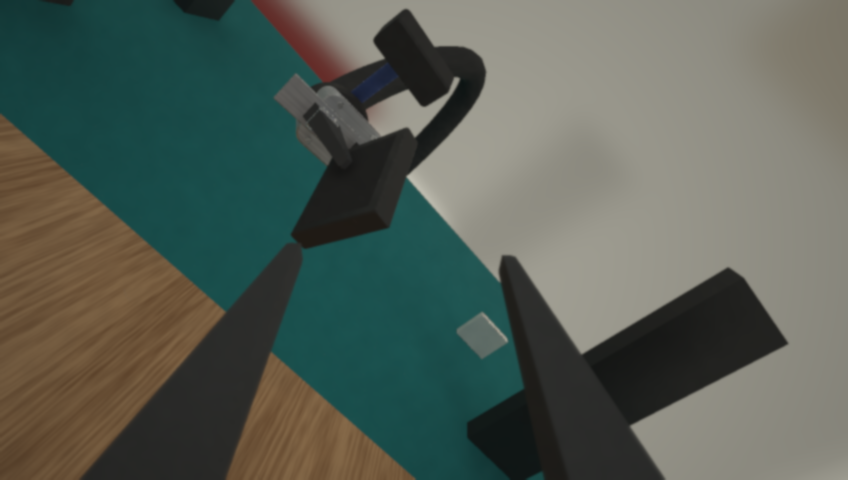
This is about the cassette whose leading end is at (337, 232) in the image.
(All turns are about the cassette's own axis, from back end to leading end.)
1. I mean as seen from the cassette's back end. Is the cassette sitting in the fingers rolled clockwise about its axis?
No
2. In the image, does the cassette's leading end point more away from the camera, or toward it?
Toward
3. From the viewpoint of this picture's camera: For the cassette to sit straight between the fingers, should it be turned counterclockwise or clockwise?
Counterclockwise
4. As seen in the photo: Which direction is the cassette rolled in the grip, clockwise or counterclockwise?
Clockwise
